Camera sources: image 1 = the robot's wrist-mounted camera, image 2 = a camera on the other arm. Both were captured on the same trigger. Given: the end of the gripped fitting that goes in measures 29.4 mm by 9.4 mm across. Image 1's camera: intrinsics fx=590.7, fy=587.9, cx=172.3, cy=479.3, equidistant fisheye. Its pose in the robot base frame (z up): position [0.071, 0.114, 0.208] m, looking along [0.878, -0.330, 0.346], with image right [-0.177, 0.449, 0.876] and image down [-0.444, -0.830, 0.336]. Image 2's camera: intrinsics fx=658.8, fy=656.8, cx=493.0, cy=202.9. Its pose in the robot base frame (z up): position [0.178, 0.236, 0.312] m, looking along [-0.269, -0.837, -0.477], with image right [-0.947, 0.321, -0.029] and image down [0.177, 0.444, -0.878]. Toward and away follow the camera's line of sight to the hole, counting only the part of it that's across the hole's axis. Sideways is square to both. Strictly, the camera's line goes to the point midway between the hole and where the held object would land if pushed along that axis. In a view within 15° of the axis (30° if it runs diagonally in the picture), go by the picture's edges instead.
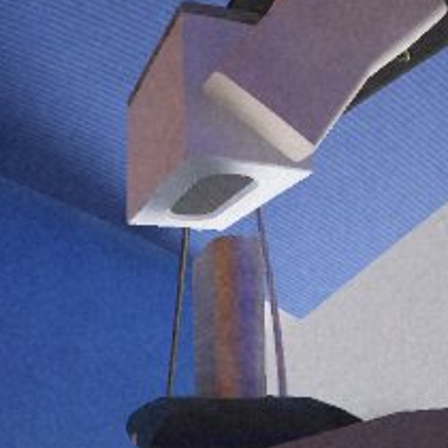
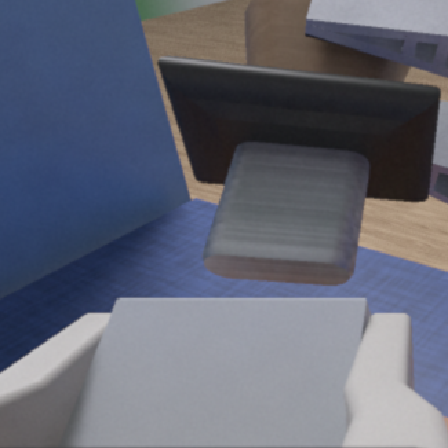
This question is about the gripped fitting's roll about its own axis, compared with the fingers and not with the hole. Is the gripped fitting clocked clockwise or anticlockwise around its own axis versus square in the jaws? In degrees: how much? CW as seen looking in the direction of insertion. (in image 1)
Clockwise, 8 deg
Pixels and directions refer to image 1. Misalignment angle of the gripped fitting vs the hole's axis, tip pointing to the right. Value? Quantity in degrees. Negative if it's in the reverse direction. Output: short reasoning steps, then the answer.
Tip at (223, 252)
30 mm back along its center line: (227, 401)
If it were straight, that would be at (226, 401)
The difference has a component of 1.3 px to the right
At about 5.09 px/mm, that's 1.3 / 5.09 = 0.3 mm
Its tail end leans asin(0.3 / 30) = 1° that way, so its tip points to the left
So: -1
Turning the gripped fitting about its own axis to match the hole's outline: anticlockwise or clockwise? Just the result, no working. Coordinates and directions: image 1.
Clockwise
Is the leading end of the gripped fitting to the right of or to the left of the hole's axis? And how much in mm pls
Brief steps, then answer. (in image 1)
Tip at (223, 252), hole at (208, 200)
Gap along the axis ≈ 11.3 mm
Pushed straight in, it lands at (222, 198)
Its miss has a component of 13.7 px to the right
Scale that way ≈ 5.0 px/mm
Offset = 13.7 / 5.0 = 2.7 mm
So: Right, 2.7 mm
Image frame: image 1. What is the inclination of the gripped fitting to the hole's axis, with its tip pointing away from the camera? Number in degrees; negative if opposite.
0
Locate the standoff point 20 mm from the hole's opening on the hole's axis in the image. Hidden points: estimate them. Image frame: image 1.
(210, 294)
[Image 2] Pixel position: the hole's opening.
(261, 328)
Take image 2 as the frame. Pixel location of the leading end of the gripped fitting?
(278, 270)
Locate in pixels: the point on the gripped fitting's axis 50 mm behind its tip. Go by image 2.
(318, 95)
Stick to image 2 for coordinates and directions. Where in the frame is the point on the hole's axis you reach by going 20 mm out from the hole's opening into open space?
(281, 241)
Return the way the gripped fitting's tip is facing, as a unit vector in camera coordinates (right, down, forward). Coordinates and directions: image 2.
[0.00, 0.79, -0.61]
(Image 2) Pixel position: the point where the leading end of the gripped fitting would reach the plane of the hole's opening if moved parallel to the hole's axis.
(265, 322)
